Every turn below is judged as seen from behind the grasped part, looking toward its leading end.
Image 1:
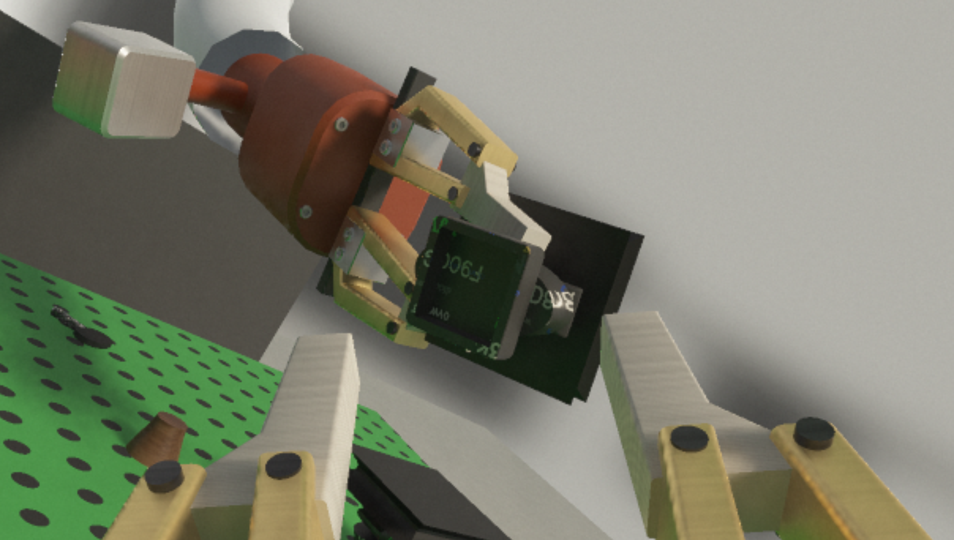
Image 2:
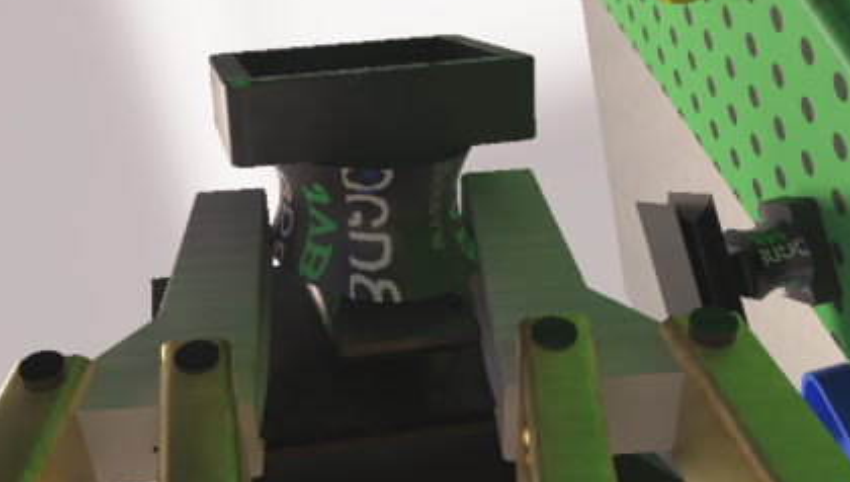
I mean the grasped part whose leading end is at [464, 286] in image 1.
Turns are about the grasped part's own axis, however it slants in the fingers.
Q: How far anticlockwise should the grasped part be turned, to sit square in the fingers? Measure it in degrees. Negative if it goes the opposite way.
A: 10
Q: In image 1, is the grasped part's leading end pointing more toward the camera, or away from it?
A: toward
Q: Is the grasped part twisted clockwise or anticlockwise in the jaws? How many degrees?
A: clockwise, 10°
